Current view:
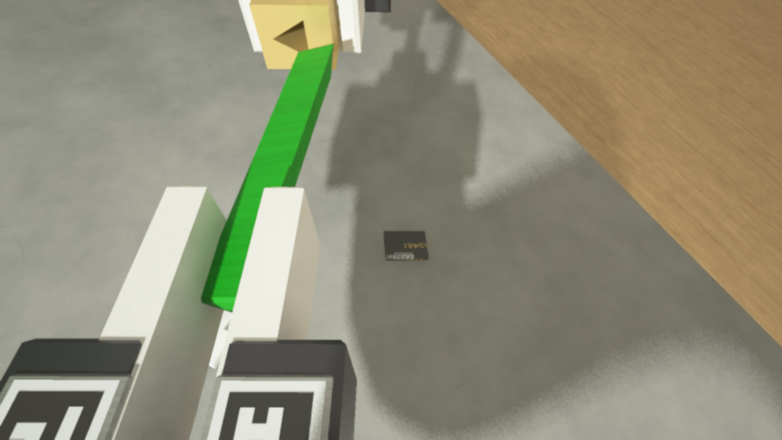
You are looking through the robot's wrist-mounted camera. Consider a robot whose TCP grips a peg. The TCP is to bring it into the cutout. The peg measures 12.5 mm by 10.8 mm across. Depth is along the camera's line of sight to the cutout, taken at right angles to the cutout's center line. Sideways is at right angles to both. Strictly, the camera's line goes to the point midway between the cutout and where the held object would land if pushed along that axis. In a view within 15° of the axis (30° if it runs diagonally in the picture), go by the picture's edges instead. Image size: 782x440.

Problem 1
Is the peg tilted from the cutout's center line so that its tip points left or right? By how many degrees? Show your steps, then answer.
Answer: Tip at (321, 56)
50 mm back along its center line: (276, 181)
If it were straight, that would be at (297, 177)
The difference has a component of 20.1 px left
At about 4.31 px/mm, that's 20.1 / 4.31 = 4.7 mm
Its back end leans asin(4.7 / 50) = 5° that way, so its tip points right
Final answer: 5° right

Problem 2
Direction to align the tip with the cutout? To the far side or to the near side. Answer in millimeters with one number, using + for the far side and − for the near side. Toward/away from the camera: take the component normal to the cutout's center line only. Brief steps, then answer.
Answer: Tip at (321, 56), cutout at (295, 39)
Gap along the axis ≈ 9.8 mm
Pushed straight in, it lands at (324, 39)
Its miss has a component of 10.2 px to the near side
Scale that way ≈ 2.75 px/mm
Offset = 10.2 / 2.75 = 3.7 mm
Final answer: 3.7

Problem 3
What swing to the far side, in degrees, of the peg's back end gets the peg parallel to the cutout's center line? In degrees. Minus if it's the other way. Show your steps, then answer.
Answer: If it were straight, the peg would be seen about 34° from end-on
It's seen about 38° from end-on
Its back end leans 38 - 34 = 4° to the far side, so its tip points to the near side
Final answer: -4

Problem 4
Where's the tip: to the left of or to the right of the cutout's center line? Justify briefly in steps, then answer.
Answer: Tip at (321, 56), cutout at (295, 39)
Gap along the axis ≈ 9.8 mm
Pushed straight in, it lands at (324, 39)
Its miss has a component of 28.8 px right
Scale that way ≈ 3.21 px/mm
Offset = 28.8 / 3.21 = 9.0 mm
Final answer: right

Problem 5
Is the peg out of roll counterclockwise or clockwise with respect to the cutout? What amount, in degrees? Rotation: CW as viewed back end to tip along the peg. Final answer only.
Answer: 11° clockwise

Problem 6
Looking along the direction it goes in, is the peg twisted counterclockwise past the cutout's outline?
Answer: No.

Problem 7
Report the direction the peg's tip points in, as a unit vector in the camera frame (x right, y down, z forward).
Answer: [0.12, -0.83, 0.54]

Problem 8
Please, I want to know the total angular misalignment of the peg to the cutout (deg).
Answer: 7
